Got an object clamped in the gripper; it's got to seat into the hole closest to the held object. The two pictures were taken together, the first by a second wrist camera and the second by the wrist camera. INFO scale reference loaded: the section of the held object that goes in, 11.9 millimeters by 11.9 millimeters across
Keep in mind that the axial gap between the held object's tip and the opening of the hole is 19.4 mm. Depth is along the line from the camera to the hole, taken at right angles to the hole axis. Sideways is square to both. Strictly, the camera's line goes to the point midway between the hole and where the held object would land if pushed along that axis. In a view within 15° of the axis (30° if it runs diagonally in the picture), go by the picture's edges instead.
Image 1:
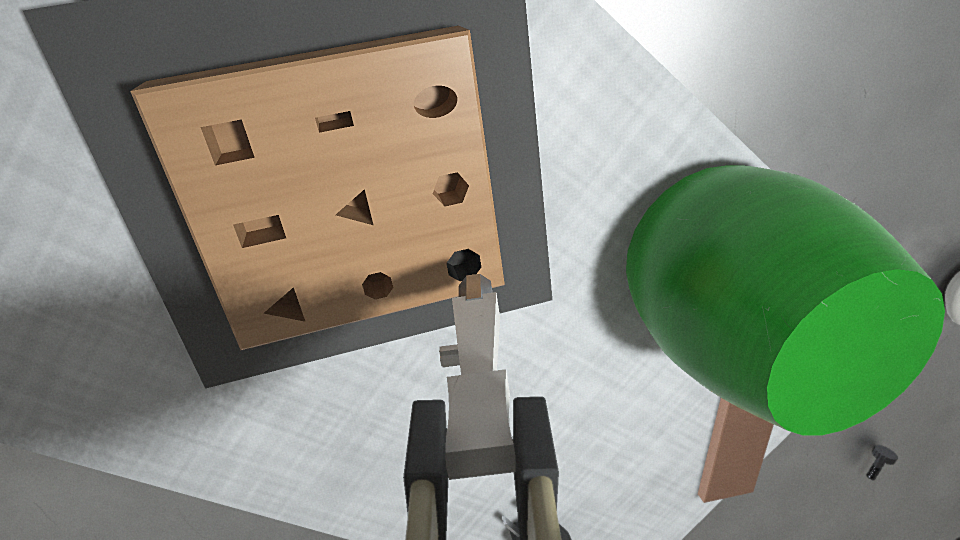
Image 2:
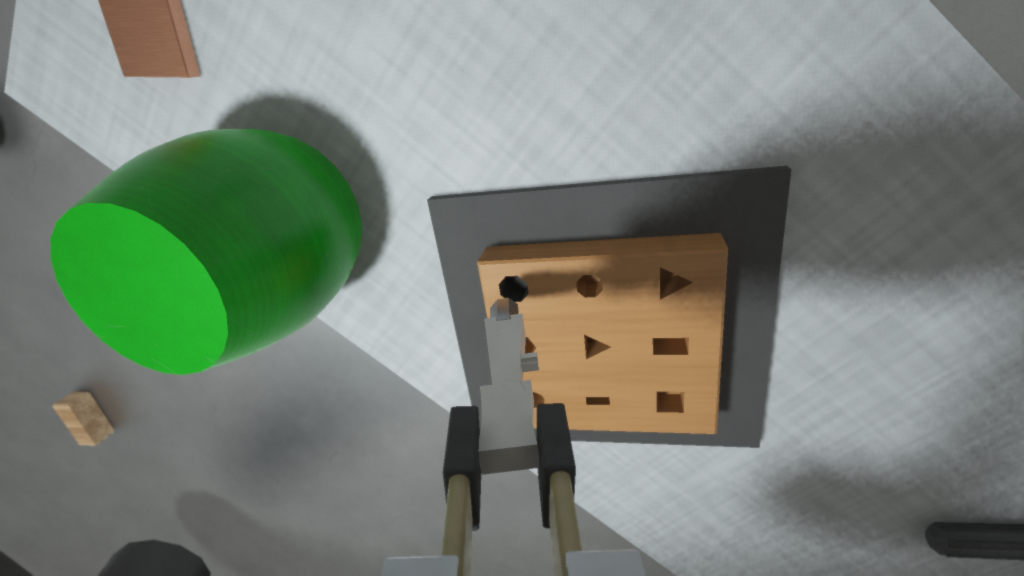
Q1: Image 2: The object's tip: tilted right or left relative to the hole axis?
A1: left

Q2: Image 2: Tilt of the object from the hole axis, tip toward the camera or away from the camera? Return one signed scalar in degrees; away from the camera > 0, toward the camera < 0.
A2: 4

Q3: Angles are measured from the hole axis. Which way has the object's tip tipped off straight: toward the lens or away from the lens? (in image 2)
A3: Away from the lens, by 4°.
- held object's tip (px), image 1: (475, 287)
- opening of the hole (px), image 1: (464, 265)
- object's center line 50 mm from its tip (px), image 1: (478, 372)
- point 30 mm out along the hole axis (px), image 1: (482, 302)
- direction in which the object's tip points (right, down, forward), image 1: [-0.02, -0.46, 0.89]
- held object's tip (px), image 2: (504, 309)
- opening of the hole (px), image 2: (513, 289)
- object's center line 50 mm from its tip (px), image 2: (506, 382)
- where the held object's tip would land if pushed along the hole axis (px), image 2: (513, 289)
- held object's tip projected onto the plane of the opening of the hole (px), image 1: (464, 264)
